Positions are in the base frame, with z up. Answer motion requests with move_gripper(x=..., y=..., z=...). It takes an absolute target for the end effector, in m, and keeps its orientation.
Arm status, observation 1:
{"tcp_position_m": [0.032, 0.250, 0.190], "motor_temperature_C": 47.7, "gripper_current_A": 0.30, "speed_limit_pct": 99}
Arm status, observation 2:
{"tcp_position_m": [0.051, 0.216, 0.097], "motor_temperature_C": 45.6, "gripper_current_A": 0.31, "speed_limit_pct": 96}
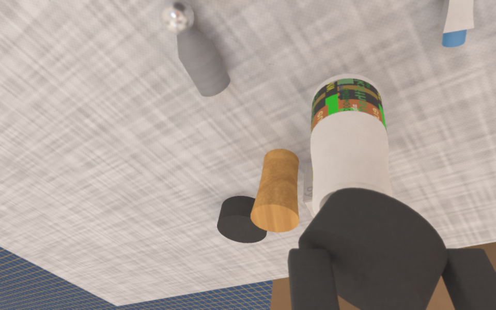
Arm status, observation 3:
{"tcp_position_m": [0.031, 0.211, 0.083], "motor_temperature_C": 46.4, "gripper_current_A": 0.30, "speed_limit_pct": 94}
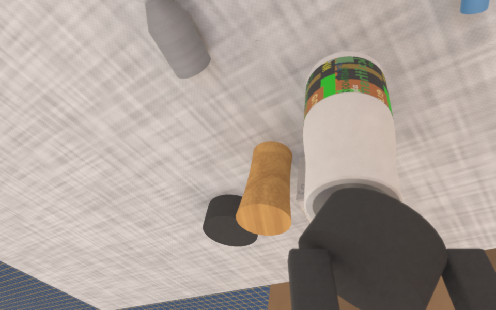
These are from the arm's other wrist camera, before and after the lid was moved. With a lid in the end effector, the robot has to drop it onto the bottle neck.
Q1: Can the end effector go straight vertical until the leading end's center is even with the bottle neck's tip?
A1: move_gripper(x=0.031, y=0.211, z=0.074)
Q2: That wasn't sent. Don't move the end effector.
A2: move_gripper(x=0.031, y=0.211, z=0.083)
